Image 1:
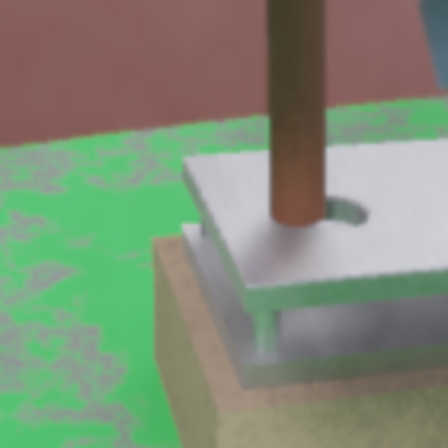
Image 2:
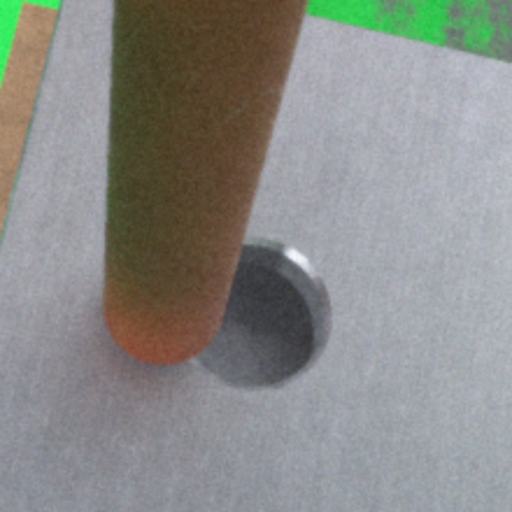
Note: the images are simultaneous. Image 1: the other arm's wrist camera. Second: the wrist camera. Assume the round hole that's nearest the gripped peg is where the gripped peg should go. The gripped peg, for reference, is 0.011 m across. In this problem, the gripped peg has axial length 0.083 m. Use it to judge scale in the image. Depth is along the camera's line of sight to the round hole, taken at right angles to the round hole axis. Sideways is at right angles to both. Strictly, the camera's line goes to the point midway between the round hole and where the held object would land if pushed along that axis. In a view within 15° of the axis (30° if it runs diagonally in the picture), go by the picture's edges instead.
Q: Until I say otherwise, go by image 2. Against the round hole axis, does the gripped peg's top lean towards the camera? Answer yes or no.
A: yes
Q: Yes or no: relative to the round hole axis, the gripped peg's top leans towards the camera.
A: yes
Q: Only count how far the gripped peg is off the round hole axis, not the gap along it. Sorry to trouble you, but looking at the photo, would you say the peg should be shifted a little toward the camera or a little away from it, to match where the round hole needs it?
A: away
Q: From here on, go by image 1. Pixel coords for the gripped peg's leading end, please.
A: (297, 213)
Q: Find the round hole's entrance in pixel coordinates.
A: (334, 211)
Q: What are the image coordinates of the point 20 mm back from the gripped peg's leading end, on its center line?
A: (297, 118)
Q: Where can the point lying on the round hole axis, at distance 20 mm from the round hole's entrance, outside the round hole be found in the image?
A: (340, 116)
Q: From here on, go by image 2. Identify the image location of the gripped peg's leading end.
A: (162, 306)
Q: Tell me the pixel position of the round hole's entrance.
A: (252, 312)
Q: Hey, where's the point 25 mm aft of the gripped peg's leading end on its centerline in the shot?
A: (177, 207)
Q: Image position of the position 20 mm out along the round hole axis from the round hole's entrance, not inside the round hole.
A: (290, 237)
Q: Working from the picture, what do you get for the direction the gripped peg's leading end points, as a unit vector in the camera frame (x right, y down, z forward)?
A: [-0.05, 0.31, 0.95]
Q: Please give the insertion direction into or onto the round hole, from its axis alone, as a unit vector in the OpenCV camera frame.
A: [-0.10, 0.32, 0.94]
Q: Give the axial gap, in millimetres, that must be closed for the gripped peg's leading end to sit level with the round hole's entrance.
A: 1.1 mm
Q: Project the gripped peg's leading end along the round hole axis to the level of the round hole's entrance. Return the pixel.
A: (161, 309)
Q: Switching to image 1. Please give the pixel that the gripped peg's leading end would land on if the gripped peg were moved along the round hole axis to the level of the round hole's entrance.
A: (297, 218)
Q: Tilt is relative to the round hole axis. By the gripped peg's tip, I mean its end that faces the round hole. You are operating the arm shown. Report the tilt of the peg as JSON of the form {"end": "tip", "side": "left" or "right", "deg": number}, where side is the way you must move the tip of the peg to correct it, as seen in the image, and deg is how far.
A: {"end": "tip", "side": "left", "deg": 3}
